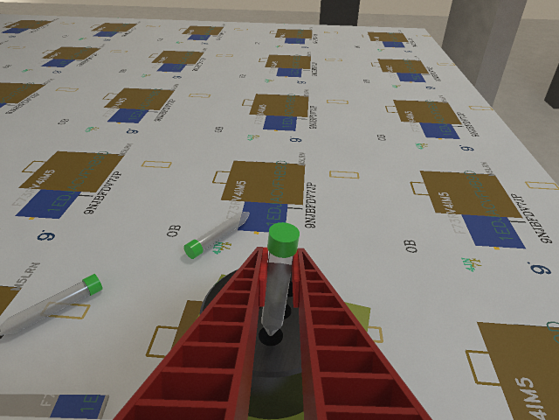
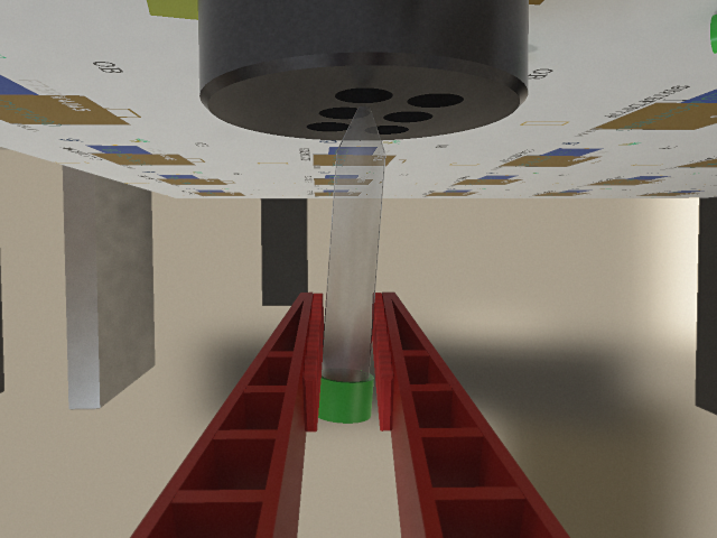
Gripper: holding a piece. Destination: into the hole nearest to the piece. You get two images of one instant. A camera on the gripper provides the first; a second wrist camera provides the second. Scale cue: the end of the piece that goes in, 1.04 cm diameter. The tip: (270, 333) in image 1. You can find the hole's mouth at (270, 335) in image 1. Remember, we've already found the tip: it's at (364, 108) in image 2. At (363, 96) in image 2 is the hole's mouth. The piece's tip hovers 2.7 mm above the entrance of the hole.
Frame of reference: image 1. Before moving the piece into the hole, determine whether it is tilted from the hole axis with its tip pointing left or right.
left
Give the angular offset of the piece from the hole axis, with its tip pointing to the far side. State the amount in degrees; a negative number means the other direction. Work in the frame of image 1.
0
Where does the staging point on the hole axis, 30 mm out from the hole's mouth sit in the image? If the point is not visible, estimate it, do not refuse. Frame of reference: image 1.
(271, 293)
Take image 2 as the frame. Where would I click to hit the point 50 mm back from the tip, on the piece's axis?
(346, 345)
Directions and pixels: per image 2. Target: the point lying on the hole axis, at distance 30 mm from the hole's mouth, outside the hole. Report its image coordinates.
(364, 238)
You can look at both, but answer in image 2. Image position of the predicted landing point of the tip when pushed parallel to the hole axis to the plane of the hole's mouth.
(364, 94)
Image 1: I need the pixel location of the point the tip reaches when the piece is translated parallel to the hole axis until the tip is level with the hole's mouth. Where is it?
(270, 337)
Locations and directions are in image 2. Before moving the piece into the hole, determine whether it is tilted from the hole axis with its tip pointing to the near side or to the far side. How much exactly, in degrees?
0 degrees
